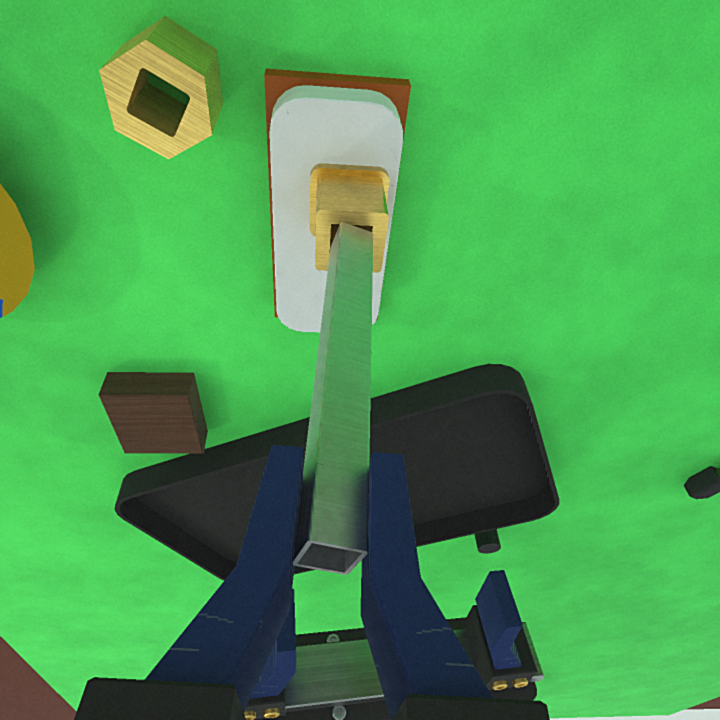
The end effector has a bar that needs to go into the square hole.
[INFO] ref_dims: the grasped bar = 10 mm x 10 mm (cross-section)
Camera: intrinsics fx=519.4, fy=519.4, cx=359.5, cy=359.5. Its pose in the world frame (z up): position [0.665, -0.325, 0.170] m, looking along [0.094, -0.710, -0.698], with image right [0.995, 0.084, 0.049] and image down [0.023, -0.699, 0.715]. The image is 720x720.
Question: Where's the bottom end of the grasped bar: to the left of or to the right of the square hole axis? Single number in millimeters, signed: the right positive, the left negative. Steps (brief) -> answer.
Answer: Leading end at (351, 241), square hole at (350, 243)
Gap along the axis ≈ 0.6 mm
Pushed straight in, it lands at (351, 240)
Its miss has a component of 1.1 px to the right
Scale that way ≈ 3.46 px/mm
Offset = 1.1 / 3.46 = 0.3 mm
Answer: 0.3
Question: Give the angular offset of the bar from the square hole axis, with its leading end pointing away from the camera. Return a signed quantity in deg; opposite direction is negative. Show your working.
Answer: If it were straight, the bar would be seen about 33° from end-on
It's seen about 33° from end-on
Its rear end leans 33 - 33 = 0°
Answer: 0
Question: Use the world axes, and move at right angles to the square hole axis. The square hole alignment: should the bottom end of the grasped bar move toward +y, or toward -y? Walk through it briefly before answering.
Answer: Move to the right ≈ -0.3 mm, along [0.99, 0.13, 0.00]
Move further from the camera ≈ 0.9 mm, along [0.13, -0.99, 0.00]
y: -0.3 × 0.13 + 0.9 × -0.99 = -0.9 mm
Answer: -y
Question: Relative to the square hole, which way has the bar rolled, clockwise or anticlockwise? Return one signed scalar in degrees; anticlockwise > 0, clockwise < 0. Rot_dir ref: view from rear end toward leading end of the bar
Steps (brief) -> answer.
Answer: Across its leading end, its midline runs from (335, 235) to (367, 247)
Matched to the square hole, that would run from (334, 240) to (368, 243)
So it's rolled about 16° clockwise
Answer: -16
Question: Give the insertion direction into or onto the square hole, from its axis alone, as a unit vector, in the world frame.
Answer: [0.00, 0.00, -1.00]
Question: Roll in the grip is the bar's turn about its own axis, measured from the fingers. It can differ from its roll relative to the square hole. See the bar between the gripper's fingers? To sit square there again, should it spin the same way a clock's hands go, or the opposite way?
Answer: It should spin the opposite way to a clock's hands, by 16°.
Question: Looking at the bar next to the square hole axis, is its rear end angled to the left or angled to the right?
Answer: Left
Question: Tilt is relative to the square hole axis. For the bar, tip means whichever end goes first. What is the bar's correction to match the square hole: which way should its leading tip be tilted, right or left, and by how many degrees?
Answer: Left, 4 degrees
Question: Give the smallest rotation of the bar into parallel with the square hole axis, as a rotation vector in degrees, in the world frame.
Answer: [0, 4, 0]
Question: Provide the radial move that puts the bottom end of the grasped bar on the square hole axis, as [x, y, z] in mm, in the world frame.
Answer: [-0.2, -0.9, 0.0]
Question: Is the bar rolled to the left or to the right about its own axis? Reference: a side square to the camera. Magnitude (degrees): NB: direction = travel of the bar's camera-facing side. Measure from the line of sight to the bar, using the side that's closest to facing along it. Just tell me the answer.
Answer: Right, 17 degrees
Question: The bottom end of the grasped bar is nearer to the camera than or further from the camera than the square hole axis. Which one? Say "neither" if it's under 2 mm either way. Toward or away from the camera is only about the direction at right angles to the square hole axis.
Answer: neither
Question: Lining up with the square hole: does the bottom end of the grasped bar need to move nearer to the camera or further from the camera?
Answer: Further
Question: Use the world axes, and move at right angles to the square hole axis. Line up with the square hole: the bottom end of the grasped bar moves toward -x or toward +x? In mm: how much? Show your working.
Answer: Move to the right ≈ -0.3 mm, along [0.99, 0.13, 0.00]
Move further from the camera ≈ 0.9 mm, along [0.13, -0.99, 0.00]
x: -0.3 × 0.99 + 0.9 × 0.13 = -0.2 mm
Answer: -x, 0.2 mm
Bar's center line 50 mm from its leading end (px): (342, 366)
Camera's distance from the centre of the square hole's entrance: 15.4 cm
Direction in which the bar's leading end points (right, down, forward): [0.03, -0.71, 0.70]
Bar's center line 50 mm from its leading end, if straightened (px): (360, 367)
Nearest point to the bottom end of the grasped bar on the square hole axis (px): (350, 244)
